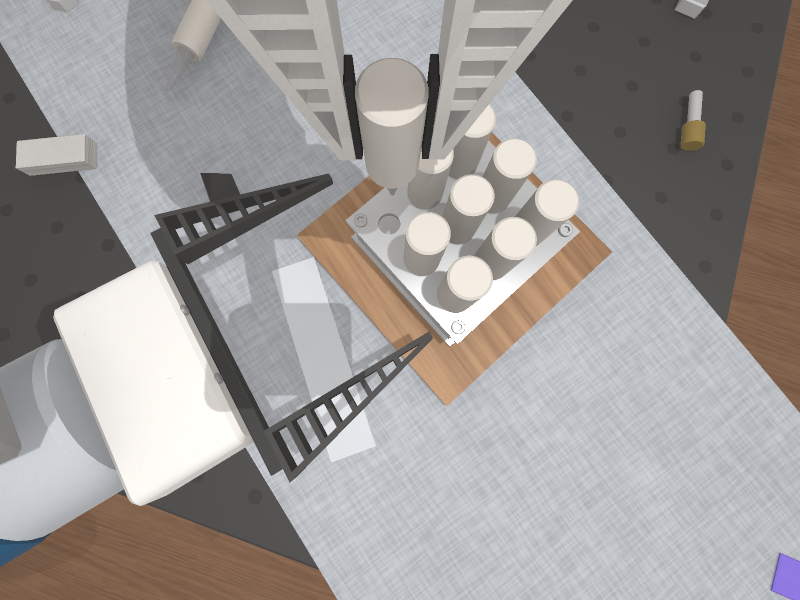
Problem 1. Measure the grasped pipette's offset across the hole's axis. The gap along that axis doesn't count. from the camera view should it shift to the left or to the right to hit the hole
to the left
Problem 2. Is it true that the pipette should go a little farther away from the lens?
Yes
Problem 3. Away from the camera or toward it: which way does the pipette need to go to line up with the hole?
away
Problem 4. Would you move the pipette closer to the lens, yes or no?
No
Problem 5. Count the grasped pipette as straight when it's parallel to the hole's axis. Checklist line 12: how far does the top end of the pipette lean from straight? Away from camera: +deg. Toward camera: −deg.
-2.6°
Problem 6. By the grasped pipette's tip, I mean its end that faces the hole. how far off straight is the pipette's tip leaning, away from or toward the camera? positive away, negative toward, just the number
+2.6°
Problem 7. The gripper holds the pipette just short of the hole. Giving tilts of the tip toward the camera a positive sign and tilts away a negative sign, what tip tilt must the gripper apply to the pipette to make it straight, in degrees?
+2.6°
